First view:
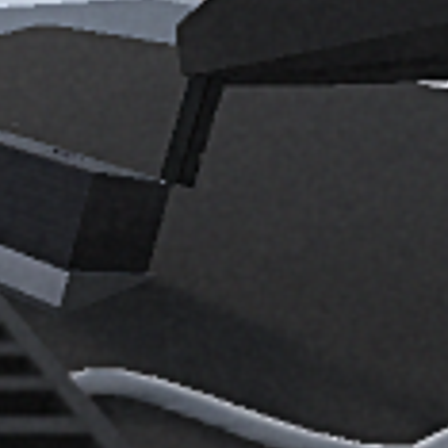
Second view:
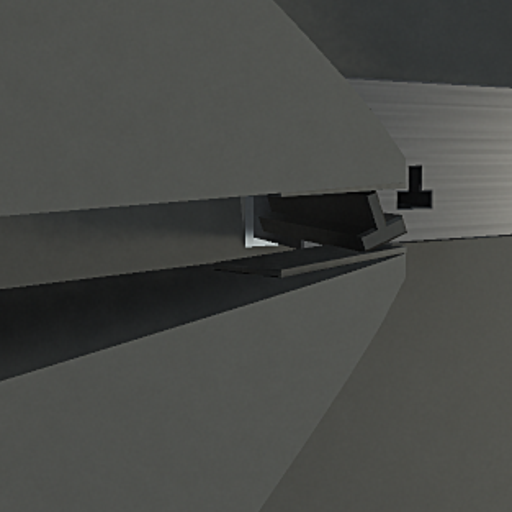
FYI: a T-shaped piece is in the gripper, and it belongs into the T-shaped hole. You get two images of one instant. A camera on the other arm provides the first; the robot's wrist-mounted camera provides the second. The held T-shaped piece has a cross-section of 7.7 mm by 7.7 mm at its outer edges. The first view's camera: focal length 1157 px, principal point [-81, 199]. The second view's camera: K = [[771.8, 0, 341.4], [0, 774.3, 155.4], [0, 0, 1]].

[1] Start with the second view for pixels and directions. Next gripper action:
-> Swing the T-shaped piece's tail end 2° away from the camera, pivoting on its leading end. Roll it 20° clockwise, as seen from its tail end. Move the T-shaped piece 6 mm up in the image and 31 mm away from the camera. Then push it straight in.
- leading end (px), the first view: [173, 183]
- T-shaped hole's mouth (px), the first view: [62, 153]
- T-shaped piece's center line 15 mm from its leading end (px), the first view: [192, 120]
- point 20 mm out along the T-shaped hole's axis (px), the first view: [83, 73]
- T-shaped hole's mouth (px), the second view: [415, 187]
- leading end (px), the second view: [274, 203]
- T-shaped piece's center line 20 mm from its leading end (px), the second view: [323, 209]
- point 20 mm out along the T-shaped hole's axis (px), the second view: [479, 193]
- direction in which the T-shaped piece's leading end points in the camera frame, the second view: [-0.46, 0.00, 0.89]
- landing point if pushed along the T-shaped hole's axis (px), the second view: [273, 202]
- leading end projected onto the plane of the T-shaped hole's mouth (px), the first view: [173, 186]
